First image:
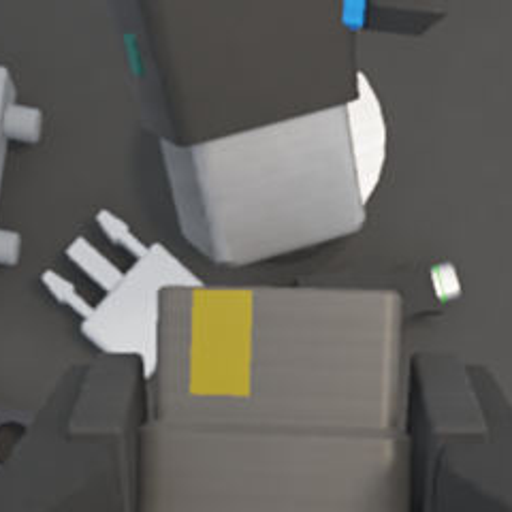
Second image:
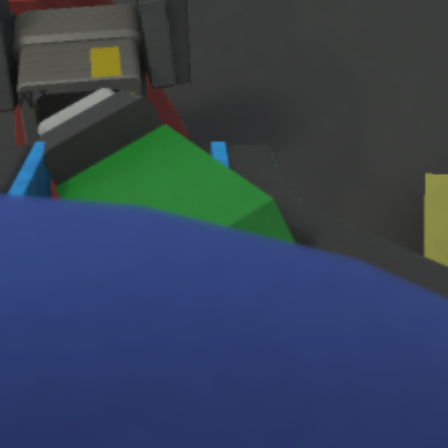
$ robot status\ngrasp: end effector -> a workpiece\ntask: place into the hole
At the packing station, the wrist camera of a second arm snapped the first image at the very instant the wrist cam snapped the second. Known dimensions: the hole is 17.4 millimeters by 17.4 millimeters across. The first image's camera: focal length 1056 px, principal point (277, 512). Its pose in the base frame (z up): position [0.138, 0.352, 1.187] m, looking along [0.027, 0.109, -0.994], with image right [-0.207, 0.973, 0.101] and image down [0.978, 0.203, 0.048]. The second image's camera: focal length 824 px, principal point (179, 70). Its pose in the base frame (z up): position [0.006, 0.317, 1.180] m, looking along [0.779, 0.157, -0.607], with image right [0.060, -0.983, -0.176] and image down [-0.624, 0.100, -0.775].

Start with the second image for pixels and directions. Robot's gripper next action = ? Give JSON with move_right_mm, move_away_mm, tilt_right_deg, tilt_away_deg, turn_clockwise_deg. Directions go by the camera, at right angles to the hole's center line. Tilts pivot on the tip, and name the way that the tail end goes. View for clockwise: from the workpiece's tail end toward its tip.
{"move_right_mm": -1.2, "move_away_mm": 2.5, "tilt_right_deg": -10, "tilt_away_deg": 28, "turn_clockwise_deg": 20}

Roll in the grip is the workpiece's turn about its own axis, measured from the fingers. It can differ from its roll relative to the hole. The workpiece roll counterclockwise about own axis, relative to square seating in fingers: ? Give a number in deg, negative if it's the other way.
+27
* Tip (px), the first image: (272, 233)
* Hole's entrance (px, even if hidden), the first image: (284, 303)
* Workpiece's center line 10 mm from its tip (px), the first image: (251, 129)
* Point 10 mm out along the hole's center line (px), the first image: (288, 203)
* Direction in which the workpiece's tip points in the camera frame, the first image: [0.19, 0.85, 0.50]
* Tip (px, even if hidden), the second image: (91, 140)
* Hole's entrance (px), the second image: (84, 128)
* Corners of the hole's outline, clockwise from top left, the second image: (32, 95), (127, 87), (132, 158), (42, 166)
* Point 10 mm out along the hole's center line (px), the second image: (85, 163)
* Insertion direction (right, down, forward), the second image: [-0.11, -0.58, 0.81]
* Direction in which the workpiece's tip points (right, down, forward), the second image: [-0.28, -0.12, 0.95]
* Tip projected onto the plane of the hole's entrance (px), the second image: (90, 117)
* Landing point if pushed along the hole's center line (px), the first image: (269, 299)

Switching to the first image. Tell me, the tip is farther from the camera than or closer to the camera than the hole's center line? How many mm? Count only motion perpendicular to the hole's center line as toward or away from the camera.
2 mm closer

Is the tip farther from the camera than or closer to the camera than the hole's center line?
Closer

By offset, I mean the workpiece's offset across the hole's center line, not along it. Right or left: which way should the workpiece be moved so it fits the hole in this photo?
right

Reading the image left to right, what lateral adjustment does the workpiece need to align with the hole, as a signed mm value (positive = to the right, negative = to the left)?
+2 mm
